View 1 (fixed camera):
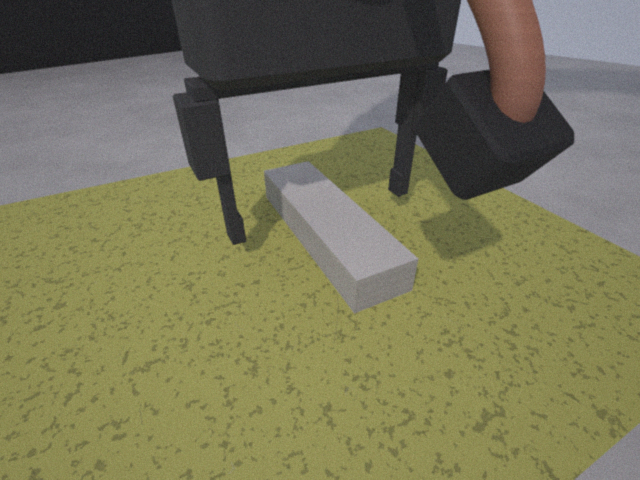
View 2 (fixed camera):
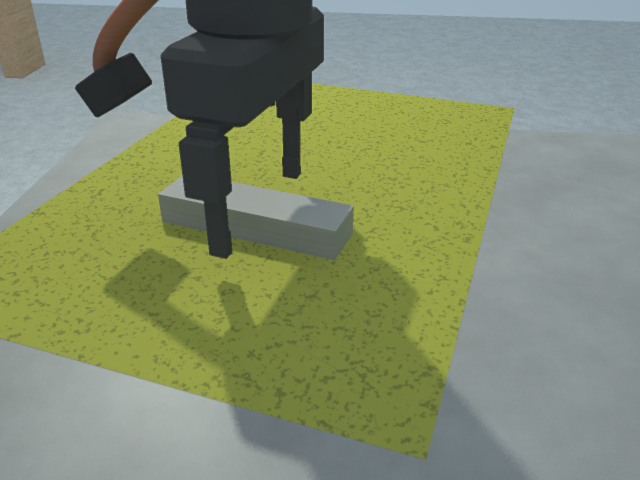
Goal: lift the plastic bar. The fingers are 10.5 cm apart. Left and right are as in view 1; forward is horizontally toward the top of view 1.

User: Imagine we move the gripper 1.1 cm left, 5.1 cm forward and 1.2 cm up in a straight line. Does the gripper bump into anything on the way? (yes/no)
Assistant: no
